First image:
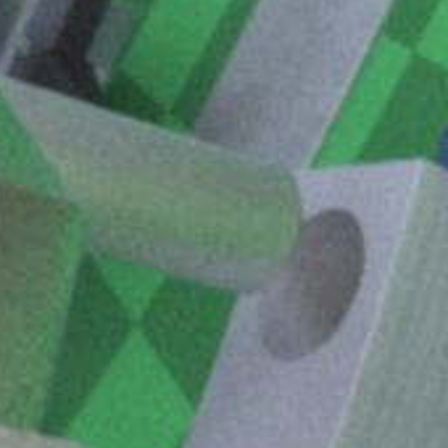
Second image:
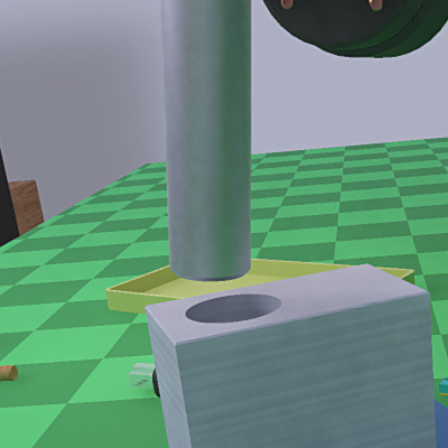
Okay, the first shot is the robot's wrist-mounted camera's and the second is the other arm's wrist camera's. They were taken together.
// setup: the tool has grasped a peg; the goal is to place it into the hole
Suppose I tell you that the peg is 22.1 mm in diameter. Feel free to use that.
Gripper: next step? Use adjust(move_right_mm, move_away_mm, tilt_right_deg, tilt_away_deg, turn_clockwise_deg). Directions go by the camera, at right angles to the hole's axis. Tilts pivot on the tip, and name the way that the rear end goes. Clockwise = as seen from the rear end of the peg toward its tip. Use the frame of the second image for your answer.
adjust(4.9, 1.4, -7, 1, 0)

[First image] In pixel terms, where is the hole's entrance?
[309, 283]

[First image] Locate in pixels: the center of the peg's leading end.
[268, 232]

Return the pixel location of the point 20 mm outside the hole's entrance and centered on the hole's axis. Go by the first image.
[218, 243]

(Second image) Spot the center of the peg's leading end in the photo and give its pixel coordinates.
[210, 272]

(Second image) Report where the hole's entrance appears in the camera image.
[233, 307]

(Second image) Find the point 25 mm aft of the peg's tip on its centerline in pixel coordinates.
[209, 179]

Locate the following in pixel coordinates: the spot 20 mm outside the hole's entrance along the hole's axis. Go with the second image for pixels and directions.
[224, 237]

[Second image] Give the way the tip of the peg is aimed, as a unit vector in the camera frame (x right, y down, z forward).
[-0.03, 0.93, 0.36]

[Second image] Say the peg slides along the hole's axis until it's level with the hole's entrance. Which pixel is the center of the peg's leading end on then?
[216, 311]

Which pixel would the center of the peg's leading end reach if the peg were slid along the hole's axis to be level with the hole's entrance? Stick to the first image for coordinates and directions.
[318, 255]

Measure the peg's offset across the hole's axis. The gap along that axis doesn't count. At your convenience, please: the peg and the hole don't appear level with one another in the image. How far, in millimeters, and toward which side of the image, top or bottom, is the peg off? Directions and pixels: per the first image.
Toward the top, 5.0 mm

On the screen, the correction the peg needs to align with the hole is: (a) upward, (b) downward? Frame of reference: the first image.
(b) downward
